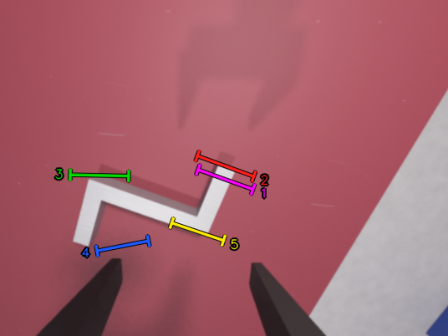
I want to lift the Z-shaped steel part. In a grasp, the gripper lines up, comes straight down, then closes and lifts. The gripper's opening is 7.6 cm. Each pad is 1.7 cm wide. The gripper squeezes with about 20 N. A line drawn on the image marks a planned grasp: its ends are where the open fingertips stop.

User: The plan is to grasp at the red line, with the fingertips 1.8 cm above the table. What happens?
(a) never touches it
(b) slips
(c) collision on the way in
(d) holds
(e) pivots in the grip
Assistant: e
